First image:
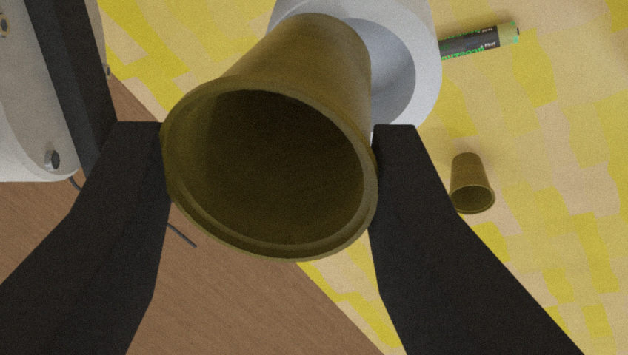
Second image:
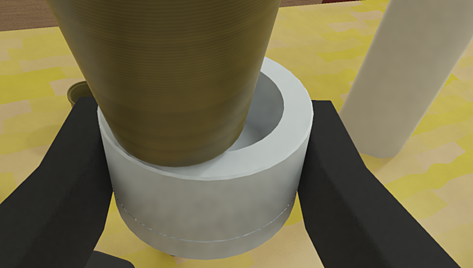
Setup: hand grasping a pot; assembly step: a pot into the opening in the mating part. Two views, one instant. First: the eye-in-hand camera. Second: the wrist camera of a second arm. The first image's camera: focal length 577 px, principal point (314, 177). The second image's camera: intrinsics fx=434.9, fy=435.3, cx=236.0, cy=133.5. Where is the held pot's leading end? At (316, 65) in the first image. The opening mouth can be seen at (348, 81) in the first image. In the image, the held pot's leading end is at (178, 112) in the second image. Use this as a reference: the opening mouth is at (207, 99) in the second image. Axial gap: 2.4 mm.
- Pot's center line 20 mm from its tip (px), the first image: (294, 114)
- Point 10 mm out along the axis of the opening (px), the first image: (347, 105)
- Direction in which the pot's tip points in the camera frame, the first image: [0.21, -0.61, 0.76]
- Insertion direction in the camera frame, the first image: [0.07, -0.63, 0.77]
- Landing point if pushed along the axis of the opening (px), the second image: (179, 122)
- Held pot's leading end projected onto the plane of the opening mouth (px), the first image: (316, 60)

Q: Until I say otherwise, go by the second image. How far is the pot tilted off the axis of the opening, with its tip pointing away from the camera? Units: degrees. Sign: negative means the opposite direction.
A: 8

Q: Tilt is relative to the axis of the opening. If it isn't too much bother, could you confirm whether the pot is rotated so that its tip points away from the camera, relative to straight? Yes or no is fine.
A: Yes

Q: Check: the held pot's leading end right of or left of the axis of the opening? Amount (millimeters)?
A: 5.3 mm left

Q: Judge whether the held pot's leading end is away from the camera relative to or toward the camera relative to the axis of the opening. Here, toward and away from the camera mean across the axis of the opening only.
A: Toward

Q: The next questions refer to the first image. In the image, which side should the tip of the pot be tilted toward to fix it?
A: Left

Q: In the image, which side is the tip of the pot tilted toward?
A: Right
